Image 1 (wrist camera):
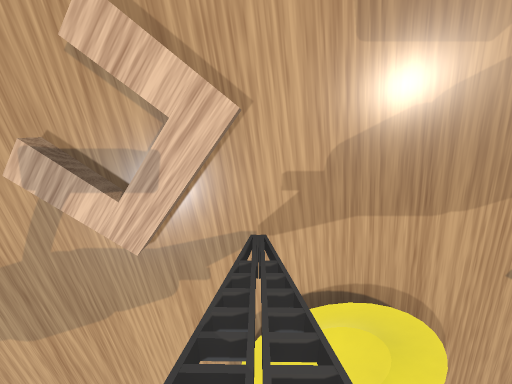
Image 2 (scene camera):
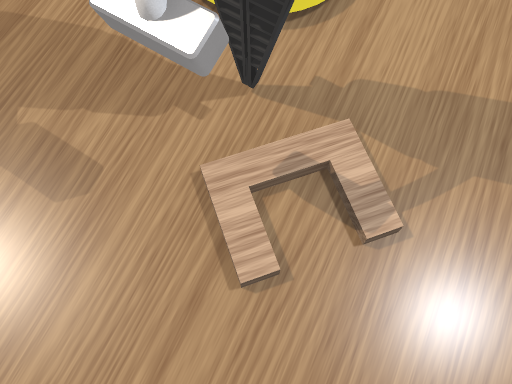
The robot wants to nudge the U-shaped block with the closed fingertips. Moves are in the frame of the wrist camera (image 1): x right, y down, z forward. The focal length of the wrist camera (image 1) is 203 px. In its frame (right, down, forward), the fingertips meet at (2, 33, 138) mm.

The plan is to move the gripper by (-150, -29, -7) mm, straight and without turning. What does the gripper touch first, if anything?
The U-shaped block

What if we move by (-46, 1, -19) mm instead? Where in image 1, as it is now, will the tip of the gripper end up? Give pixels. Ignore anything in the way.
(180, 248)

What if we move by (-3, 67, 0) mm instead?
(254, 338)
